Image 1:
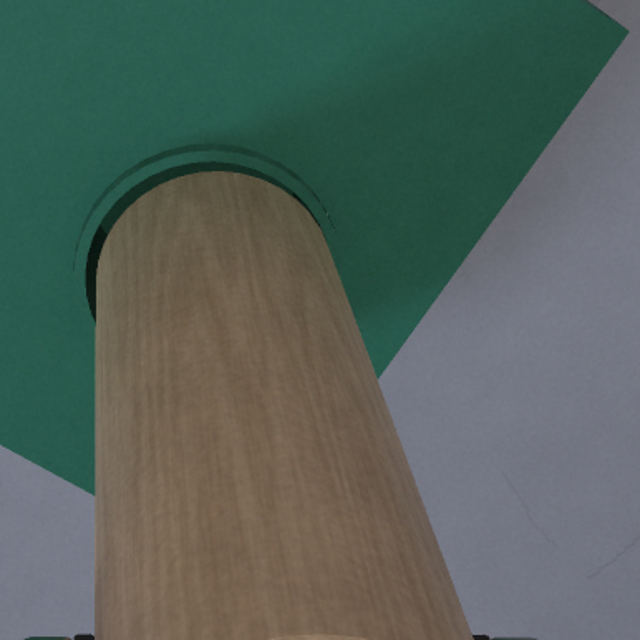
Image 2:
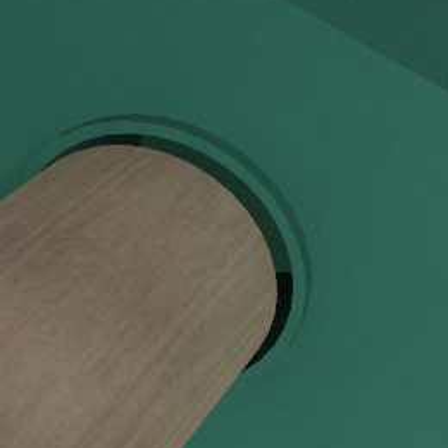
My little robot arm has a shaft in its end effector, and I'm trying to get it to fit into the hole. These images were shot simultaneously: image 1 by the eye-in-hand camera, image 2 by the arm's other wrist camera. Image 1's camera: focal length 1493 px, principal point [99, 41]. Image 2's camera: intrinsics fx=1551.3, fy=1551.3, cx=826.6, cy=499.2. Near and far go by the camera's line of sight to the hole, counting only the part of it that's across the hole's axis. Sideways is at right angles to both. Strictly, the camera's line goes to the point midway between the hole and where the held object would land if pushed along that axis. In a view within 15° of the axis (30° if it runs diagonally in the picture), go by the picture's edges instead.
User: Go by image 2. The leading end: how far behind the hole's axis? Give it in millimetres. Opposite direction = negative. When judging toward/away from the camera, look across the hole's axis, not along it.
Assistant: 1
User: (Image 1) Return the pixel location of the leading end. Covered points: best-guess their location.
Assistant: [214, 283]
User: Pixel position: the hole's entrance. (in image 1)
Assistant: [208, 278]
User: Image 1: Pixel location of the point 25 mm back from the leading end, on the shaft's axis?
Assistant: [233, 392]
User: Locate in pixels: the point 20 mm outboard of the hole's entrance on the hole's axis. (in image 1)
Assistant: [222, 360]
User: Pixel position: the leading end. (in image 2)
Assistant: [146, 271]
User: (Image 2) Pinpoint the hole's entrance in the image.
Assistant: [157, 264]
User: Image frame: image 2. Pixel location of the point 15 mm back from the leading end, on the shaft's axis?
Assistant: [86, 328]
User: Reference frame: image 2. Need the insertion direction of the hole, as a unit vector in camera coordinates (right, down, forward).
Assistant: [0.00, -0.50, 0.86]
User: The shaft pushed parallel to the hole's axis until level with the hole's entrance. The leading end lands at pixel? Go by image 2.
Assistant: [151, 265]
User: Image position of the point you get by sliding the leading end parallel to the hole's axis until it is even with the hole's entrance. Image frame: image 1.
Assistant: [213, 277]
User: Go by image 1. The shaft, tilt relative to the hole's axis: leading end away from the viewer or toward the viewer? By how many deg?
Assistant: 0°
